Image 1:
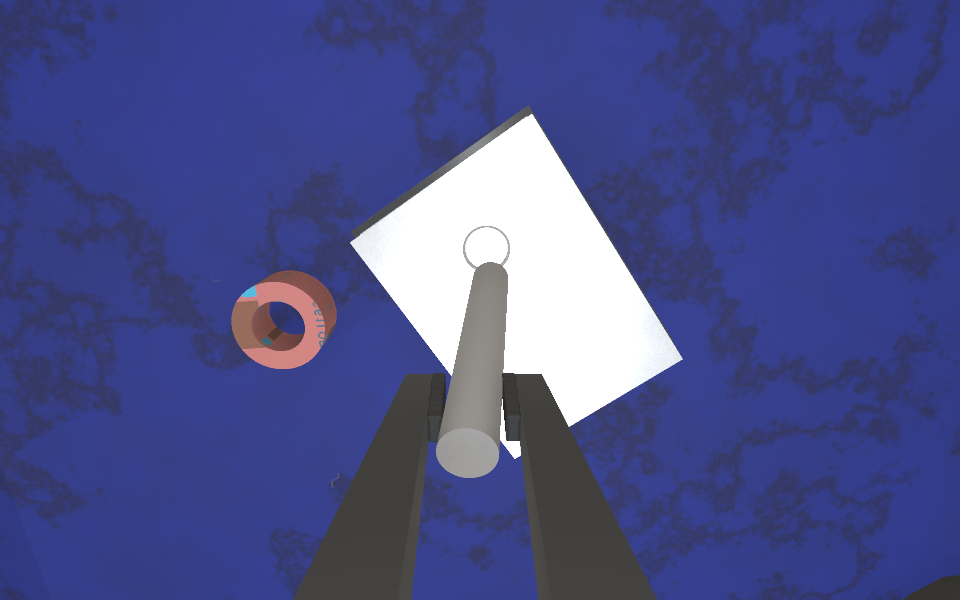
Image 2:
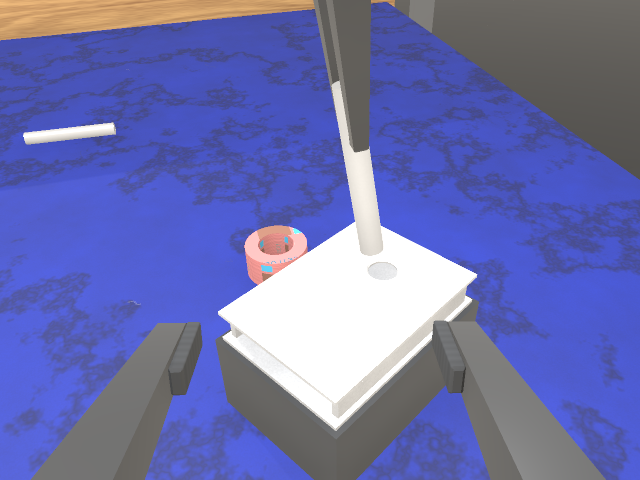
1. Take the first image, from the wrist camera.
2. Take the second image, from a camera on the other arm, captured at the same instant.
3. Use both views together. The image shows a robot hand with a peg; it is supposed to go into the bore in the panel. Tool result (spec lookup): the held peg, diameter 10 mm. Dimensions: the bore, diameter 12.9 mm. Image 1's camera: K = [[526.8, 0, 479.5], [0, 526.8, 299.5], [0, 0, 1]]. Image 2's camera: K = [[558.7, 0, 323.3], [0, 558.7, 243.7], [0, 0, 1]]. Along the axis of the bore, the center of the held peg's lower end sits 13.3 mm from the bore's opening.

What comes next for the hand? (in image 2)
Swing the peg's rear end 9 deg right, pivoting on its tip. Move the peg 5 mm right and 3 mm to the far side. Then slide it straight in.
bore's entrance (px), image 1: (486, 249)
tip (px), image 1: (490, 278)
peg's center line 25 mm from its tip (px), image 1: (485, 319)
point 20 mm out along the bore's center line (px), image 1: (488, 263)
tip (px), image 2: (371, 248)
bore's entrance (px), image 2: (382, 269)
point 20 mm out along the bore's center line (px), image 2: (385, 232)
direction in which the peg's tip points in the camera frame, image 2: [0.18, 0.81, 0.56]
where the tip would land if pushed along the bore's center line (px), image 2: (370, 272)
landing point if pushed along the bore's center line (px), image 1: (489, 267)
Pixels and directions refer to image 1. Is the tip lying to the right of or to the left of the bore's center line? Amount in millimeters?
1 mm right
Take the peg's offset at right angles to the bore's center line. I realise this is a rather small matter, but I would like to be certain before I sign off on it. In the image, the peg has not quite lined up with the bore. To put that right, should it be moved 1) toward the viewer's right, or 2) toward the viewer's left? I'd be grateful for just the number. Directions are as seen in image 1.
2
